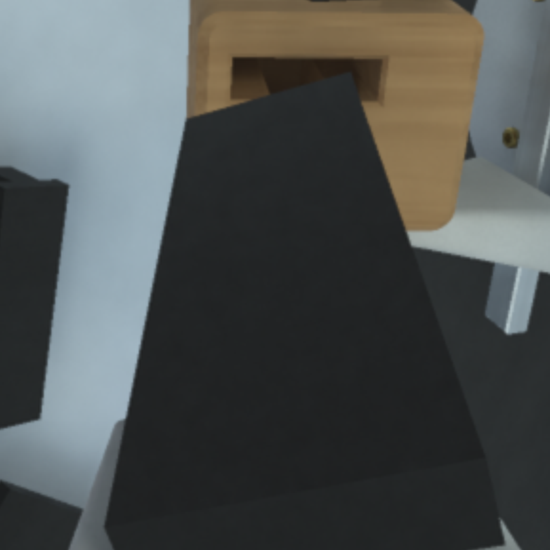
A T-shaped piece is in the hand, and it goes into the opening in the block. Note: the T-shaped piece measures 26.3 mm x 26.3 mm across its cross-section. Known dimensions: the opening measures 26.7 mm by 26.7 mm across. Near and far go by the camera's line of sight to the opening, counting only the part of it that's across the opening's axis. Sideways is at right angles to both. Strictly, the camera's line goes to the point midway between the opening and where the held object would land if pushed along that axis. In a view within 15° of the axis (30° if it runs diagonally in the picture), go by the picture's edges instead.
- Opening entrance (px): (301, 130)
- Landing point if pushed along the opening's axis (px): (272, 124)
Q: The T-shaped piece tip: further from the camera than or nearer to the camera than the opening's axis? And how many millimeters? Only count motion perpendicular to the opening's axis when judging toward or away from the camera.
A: Nearer, 3 mm
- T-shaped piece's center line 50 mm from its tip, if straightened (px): (343, 338)
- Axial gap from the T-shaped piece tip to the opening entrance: 23 mm
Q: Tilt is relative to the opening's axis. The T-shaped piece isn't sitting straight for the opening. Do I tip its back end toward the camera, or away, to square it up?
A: Away
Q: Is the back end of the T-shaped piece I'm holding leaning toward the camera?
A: Yes.
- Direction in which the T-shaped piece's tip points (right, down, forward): [0.11, -0.42, 0.90]
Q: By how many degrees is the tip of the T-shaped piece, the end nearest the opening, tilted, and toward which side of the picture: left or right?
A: 5° to the right
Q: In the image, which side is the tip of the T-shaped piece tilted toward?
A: Right
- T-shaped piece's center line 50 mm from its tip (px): (303, 334)
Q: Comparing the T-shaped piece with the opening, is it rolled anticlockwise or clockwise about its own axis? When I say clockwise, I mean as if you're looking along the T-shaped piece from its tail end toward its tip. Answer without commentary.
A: Anticlockwise
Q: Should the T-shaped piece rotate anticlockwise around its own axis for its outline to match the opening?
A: No
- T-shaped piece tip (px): (288, 171)
